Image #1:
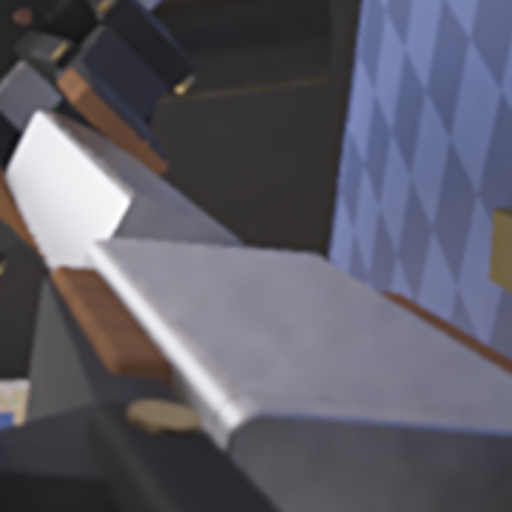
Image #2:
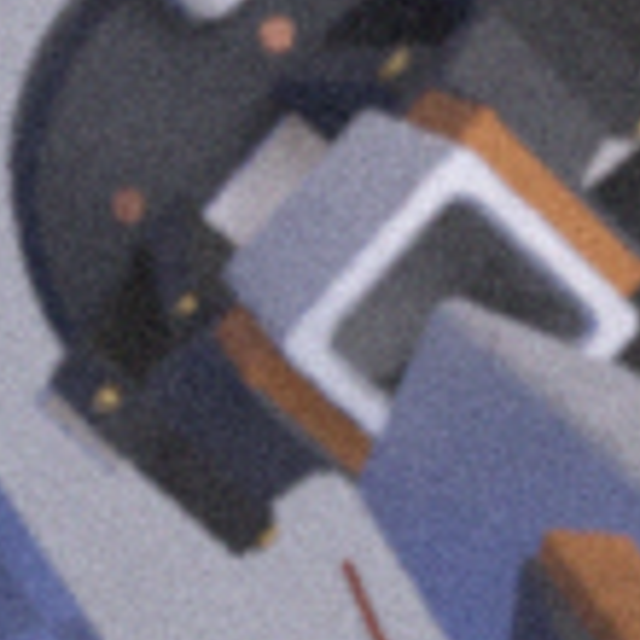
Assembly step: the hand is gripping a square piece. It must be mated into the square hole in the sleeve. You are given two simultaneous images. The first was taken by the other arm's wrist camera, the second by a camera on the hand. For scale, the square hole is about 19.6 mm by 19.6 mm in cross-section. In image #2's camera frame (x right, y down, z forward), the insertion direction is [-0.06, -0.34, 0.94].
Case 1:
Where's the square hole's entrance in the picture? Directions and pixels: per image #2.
(461, 333)
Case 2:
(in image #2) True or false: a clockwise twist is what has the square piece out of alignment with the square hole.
False
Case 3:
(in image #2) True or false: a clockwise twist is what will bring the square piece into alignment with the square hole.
True
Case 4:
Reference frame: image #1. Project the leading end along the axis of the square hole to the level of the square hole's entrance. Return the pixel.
(233, 357)
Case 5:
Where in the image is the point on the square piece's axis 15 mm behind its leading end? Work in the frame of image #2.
(532, 477)
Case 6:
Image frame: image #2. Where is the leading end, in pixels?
(495, 438)
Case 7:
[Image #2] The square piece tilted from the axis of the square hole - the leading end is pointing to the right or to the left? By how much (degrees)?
1.1 degrees right
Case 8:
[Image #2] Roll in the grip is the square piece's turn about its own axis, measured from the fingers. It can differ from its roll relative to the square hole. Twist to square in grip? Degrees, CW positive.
-17.5°
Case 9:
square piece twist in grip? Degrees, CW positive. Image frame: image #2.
+17.5°
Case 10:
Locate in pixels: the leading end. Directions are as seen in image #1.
(158, 280)
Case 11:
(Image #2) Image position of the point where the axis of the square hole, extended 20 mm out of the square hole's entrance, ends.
(505, 367)
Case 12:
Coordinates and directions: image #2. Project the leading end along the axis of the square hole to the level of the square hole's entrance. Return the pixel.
(419, 369)
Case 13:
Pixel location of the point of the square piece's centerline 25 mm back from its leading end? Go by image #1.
(125, 240)
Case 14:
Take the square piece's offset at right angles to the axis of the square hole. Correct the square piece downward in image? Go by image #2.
No
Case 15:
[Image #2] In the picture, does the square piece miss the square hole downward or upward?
It misses downward in the picture.
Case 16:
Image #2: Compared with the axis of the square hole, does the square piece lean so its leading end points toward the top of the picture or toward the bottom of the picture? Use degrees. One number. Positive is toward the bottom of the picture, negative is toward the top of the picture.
-0.4
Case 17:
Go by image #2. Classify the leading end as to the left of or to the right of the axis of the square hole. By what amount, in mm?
4.0 mm left
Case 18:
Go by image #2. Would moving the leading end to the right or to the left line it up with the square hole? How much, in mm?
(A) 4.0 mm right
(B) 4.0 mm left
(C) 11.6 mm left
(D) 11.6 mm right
A
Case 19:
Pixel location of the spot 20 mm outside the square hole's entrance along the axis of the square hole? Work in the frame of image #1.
(145, 310)
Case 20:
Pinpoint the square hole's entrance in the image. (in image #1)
(186, 359)
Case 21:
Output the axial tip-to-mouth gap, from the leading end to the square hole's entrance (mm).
35.1
